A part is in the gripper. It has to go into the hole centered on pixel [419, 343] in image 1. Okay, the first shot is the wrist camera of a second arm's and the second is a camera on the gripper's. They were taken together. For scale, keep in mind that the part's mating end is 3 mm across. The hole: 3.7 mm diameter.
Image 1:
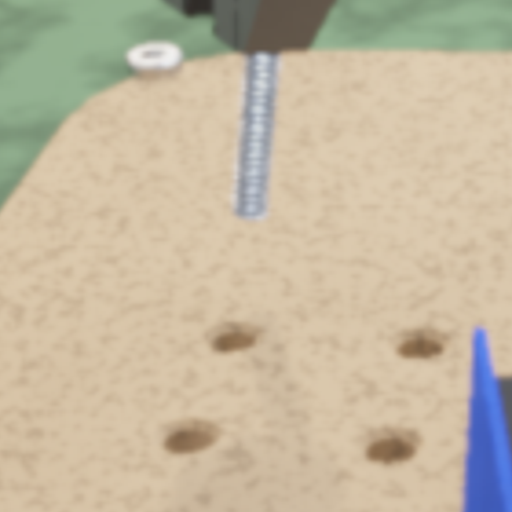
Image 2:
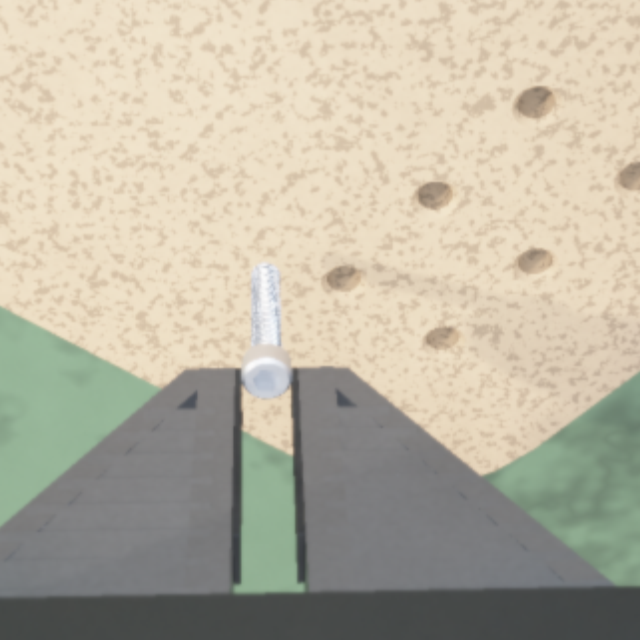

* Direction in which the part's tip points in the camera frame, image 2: [-0.04, -0.58, 0.81]
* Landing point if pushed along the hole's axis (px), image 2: [265, 239]
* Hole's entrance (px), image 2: [435, 199]
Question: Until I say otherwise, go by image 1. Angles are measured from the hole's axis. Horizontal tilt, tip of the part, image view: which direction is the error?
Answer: Left
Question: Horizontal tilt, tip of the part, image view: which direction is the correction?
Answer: Right
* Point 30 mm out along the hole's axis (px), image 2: [464, 416]
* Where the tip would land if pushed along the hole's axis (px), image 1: [254, 274]
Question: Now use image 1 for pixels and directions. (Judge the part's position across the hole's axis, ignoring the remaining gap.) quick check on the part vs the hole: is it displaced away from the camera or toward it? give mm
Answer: away from the camera, 13.3 mm
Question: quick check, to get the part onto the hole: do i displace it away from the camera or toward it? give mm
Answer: toward the camera, 13.3 mm
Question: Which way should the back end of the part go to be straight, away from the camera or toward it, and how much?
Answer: Toward the camera, 4 degrees.
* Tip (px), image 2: [265, 274]
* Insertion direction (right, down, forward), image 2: [-0.03, -0.71, 0.71]
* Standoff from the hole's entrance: 5.4 mm
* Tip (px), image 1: [249, 215]
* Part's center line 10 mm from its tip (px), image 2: [266, 329]
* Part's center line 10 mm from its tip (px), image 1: [259, 96]
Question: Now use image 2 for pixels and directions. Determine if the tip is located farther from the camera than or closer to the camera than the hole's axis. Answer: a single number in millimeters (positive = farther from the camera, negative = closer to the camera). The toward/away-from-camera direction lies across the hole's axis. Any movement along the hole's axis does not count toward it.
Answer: 3.9
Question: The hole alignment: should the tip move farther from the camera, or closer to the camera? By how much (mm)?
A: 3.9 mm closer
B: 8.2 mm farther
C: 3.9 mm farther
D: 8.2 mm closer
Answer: A
